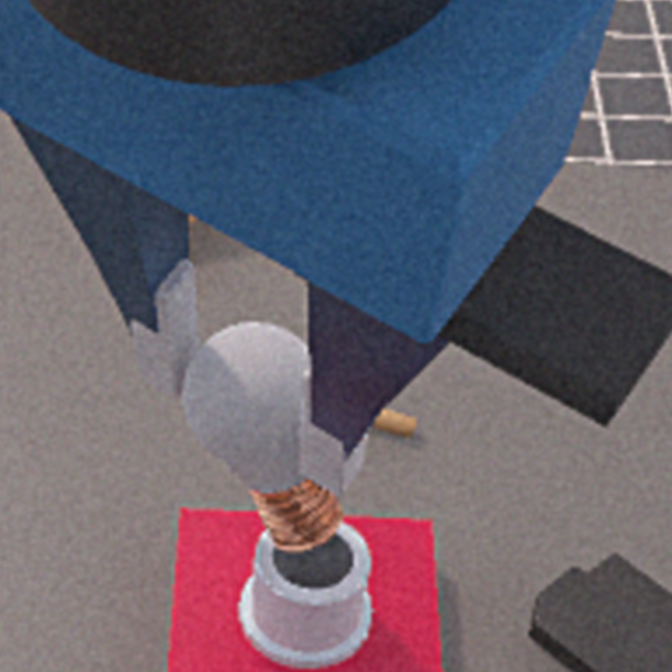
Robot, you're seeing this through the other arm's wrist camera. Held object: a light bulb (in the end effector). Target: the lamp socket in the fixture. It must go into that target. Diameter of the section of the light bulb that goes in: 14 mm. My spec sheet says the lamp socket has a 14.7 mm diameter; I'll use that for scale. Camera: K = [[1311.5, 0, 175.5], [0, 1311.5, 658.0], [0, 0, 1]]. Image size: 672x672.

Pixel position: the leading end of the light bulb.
(307,527)

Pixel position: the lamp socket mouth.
(312,557)

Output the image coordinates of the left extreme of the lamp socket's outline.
(272,552)

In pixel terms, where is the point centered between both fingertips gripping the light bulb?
(248,420)

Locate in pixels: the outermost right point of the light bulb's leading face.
(343,520)

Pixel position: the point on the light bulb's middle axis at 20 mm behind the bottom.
(271,438)

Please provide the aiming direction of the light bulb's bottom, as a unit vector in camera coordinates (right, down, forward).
[0.37, 0.69, 0.62]

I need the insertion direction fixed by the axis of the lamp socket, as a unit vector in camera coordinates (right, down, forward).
[0.00, 0.57, 0.82]

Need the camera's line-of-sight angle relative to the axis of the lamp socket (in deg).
39

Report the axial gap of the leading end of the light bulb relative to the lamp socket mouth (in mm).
3

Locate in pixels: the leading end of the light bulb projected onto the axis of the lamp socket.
(314,545)

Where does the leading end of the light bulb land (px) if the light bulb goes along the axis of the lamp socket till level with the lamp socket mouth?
(305,539)

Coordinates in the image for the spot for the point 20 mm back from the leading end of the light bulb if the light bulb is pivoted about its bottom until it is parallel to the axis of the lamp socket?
(317,449)

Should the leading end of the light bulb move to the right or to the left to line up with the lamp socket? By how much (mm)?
2 mm right

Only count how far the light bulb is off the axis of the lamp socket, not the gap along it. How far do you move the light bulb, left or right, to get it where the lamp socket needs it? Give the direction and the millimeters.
2 mm right

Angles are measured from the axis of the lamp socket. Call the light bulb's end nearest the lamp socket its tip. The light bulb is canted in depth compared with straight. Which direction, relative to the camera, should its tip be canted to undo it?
Away from the camera

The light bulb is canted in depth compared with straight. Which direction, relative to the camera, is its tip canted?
Toward the camera

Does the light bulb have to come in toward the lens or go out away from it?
in

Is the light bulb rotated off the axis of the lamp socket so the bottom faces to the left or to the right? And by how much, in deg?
23° right

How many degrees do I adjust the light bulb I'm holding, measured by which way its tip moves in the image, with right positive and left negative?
-23°
